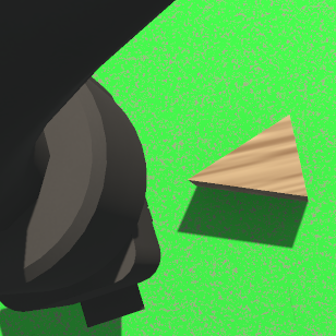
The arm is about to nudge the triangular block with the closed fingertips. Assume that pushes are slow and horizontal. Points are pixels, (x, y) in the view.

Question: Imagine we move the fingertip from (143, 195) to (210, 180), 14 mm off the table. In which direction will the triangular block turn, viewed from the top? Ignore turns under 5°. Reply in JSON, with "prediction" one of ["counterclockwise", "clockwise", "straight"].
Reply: {"prediction": "straight"}
